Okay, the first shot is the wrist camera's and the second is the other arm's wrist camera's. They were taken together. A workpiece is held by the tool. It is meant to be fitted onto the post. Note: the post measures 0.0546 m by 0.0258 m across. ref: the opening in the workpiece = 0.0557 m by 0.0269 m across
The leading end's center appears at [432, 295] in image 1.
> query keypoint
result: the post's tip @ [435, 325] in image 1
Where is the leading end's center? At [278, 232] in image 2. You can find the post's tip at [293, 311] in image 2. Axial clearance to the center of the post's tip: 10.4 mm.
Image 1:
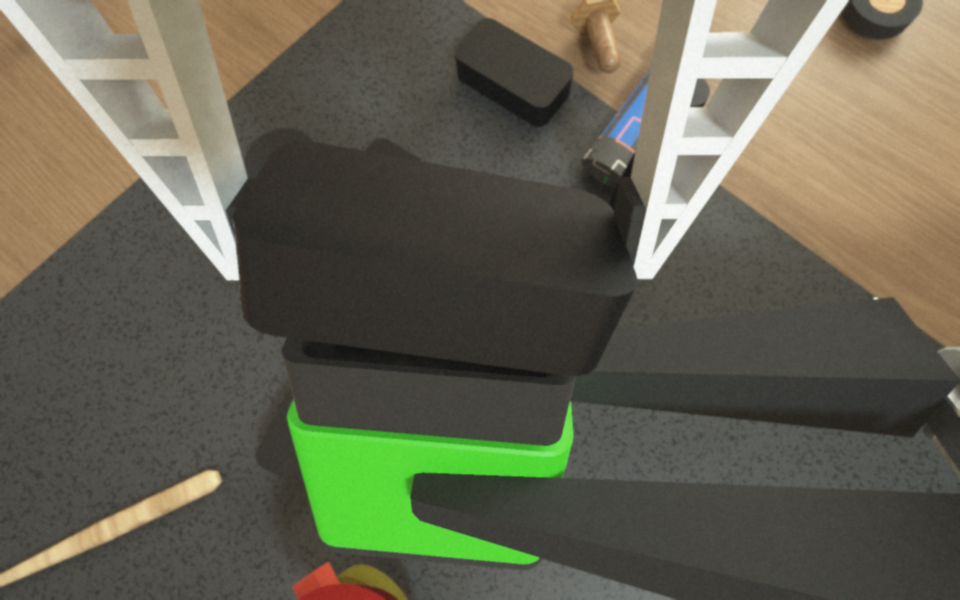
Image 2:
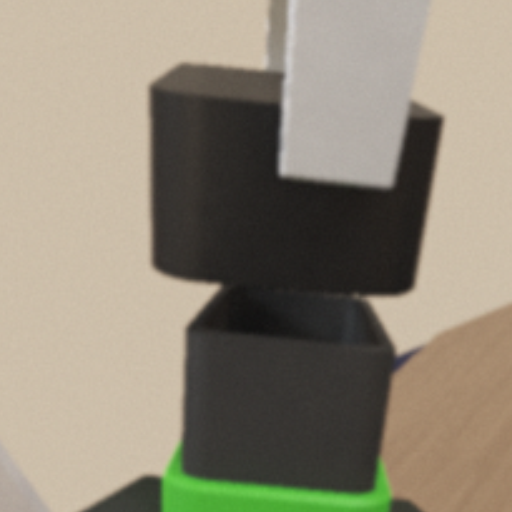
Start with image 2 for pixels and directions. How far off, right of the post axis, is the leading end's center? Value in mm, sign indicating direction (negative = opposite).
-3.2
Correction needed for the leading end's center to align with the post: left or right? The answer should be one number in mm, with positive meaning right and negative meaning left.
3.2
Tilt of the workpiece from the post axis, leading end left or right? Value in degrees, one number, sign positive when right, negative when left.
0
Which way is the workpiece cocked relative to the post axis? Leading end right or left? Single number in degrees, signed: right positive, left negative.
0
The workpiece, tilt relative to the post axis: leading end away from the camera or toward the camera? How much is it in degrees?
9° away
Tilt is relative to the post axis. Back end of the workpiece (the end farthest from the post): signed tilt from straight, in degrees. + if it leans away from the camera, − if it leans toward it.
-9°
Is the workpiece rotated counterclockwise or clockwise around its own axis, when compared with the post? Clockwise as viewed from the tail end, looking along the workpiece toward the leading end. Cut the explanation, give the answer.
Counterclockwise
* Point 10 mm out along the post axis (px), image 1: [434, 286]
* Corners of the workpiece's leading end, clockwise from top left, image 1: [285, 221], [579, 268], [605, 381], [230, 331]
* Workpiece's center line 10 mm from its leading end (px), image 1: [440, 250]
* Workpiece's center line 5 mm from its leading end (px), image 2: [280, 193]
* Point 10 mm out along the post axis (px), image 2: [300, 238]
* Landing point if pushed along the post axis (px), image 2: [271, 309]
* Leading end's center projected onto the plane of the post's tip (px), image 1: [432, 337]
